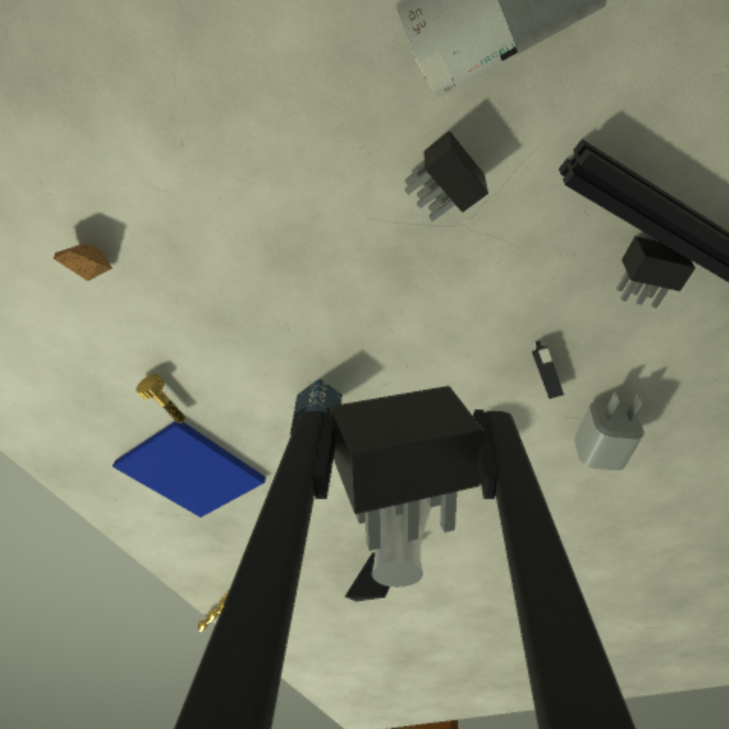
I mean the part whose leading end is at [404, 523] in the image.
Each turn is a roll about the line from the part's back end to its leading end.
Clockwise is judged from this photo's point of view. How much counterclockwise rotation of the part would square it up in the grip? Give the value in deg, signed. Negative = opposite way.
-19
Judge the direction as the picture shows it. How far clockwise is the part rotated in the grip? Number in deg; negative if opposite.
-19
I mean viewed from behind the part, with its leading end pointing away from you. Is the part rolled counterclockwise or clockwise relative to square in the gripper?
Counterclockwise
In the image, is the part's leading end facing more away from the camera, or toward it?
Away
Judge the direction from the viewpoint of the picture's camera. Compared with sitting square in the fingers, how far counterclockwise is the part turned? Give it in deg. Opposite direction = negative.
19
